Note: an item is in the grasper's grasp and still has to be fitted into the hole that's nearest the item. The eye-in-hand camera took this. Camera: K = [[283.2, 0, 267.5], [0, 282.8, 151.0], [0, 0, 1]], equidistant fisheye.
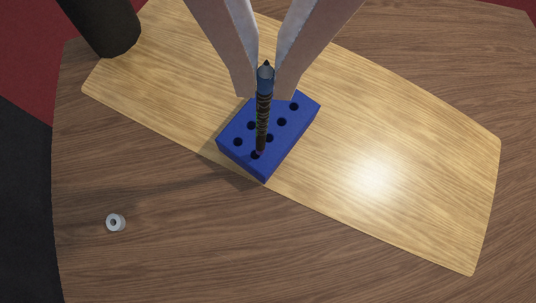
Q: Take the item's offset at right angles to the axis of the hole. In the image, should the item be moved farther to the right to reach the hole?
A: No
